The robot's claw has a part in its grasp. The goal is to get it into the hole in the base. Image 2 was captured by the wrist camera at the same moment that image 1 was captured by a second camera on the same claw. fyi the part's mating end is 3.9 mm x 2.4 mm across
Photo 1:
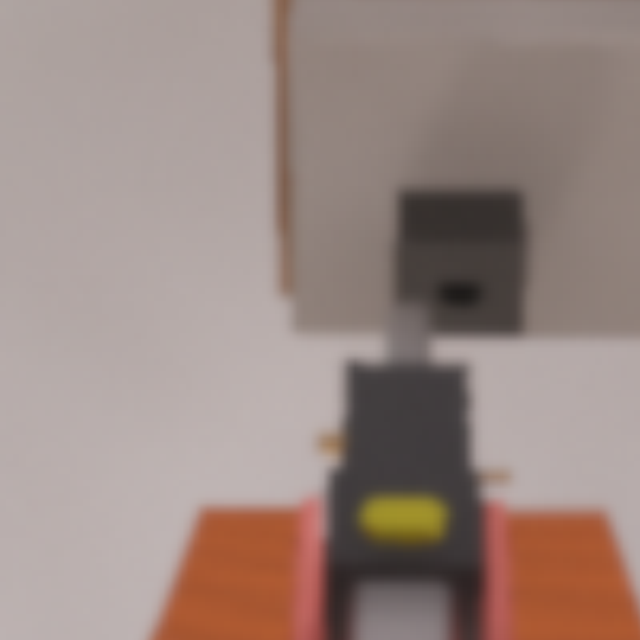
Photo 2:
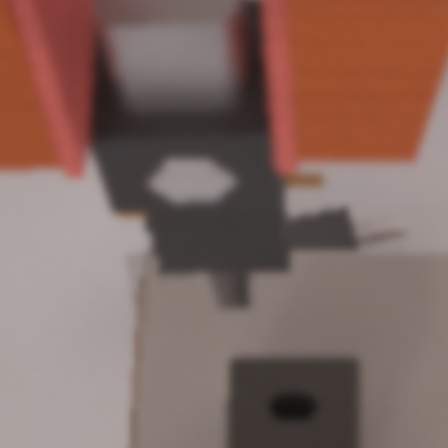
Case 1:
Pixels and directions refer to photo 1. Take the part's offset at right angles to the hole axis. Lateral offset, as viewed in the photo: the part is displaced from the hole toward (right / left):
Left
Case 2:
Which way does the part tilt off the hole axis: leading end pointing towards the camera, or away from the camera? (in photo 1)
towards
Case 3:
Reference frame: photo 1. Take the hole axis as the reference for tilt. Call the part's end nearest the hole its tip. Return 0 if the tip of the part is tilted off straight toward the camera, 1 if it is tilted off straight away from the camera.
0
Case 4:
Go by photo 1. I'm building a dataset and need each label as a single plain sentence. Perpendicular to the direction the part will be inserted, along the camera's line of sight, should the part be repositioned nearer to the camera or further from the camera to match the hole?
It should be repositioned further from the camera.
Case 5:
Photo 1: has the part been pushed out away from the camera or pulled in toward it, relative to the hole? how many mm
pulled in toward the camera, 5 mm
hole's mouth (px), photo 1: (460, 293)
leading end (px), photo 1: (408, 315)
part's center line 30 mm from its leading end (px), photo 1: (403, 572)
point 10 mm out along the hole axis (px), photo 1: (461, 361)
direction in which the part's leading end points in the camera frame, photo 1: [0.02, -0.62, 0.79]
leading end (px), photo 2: (232, 297)
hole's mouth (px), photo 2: (293, 407)
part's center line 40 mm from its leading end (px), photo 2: (174, 15)
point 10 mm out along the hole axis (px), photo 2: (287, 359)
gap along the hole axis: 11 mm
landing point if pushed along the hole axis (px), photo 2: (242, 352)
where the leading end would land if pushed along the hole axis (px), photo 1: (409, 242)
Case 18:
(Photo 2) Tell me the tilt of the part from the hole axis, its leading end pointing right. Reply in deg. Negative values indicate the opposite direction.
1
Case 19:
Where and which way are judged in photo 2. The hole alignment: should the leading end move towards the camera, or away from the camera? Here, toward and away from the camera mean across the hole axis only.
towards
